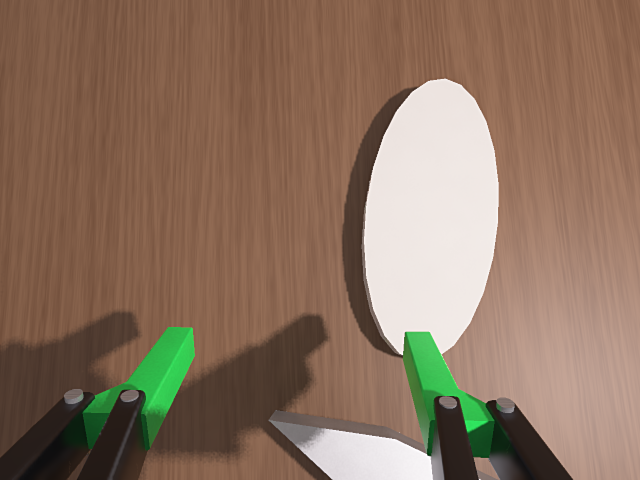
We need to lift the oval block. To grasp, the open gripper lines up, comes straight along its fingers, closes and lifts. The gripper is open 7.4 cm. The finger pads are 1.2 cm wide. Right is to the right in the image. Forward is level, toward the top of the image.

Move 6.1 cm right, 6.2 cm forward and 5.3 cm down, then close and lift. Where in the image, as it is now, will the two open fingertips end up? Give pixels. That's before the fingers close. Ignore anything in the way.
[355, 209] and [510, 211]

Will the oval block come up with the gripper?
Yes.

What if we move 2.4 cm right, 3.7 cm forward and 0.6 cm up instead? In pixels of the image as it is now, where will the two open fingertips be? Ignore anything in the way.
[262, 237] and [471, 240]

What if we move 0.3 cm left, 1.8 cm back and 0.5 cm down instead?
[187, 393] and [395, 397]

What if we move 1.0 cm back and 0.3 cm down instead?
[194, 370] and [403, 374]

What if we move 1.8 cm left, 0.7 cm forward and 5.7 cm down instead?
[187, 327] and [345, 329]
